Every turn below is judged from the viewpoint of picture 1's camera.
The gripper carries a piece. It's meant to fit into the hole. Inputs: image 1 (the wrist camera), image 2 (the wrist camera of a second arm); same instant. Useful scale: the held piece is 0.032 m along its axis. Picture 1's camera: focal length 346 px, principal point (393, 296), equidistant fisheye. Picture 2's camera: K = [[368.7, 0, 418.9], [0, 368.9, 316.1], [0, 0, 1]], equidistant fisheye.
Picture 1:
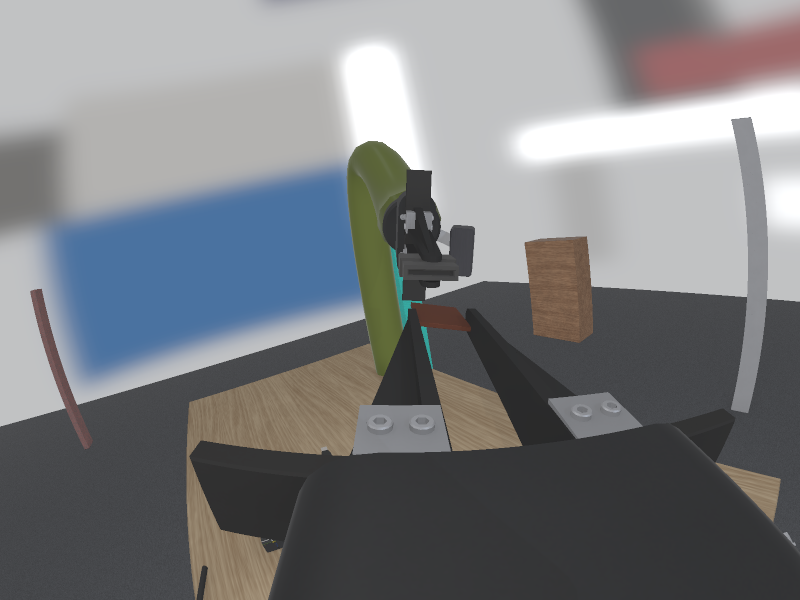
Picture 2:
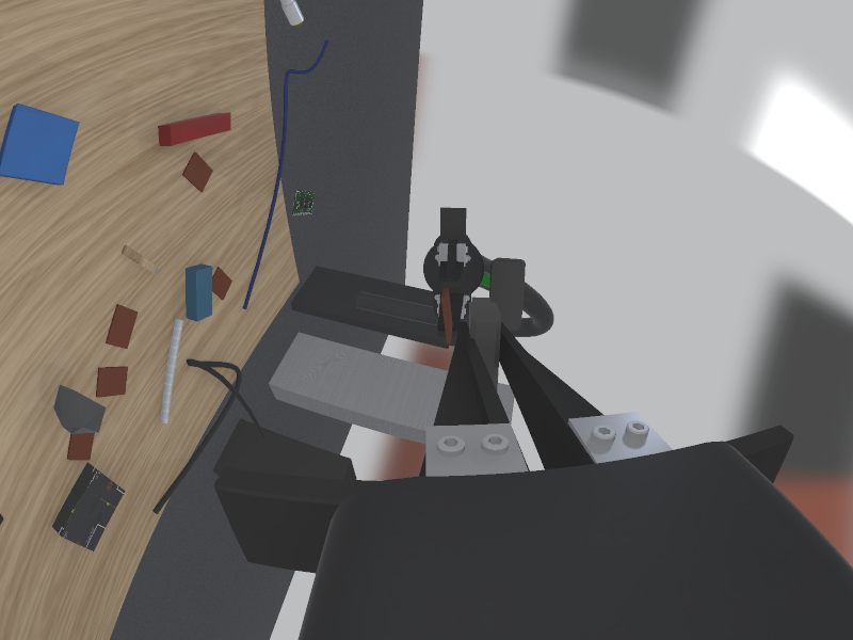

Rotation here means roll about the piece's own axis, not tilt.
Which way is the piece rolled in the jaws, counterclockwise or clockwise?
clockwise
